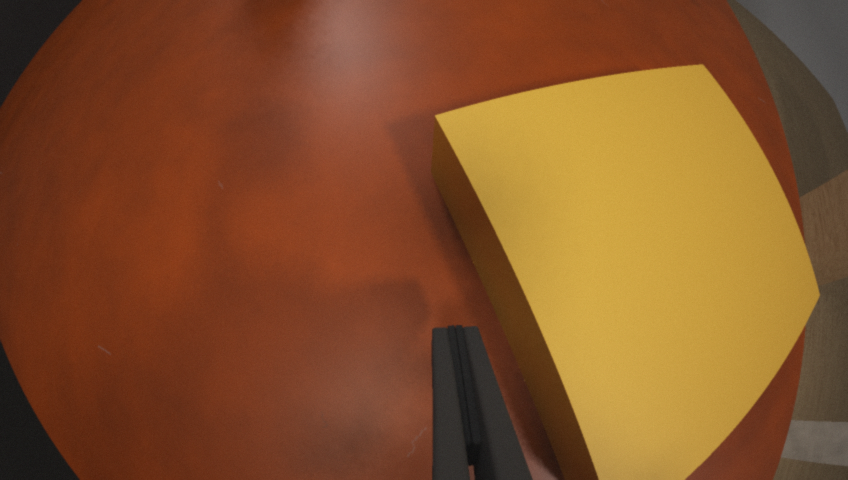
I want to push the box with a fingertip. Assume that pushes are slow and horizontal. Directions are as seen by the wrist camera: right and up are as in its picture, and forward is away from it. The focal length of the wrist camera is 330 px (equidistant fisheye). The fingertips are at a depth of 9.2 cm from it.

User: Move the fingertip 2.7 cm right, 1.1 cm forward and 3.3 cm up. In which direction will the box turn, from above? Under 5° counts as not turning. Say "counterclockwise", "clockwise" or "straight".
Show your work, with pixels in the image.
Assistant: The push goes from [453, 339] to [534, 227].
In the image, it goes mostly up.
The center of mass is at [683, 241]. Projected to the push's height, it's at [692, 237].
The push's line passes left of the center of mass.
Pushing up, left of the center of mass, turns it clockwise.
Answer: clockwise
